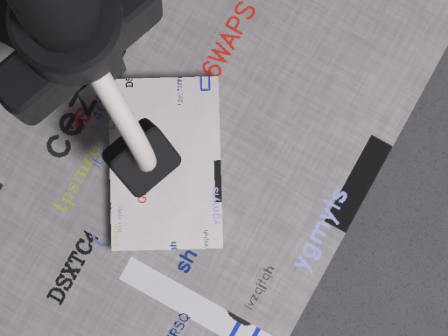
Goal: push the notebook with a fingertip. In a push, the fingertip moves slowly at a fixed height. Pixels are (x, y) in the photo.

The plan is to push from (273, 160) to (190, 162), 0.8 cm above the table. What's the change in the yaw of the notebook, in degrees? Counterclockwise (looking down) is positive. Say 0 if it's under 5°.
0
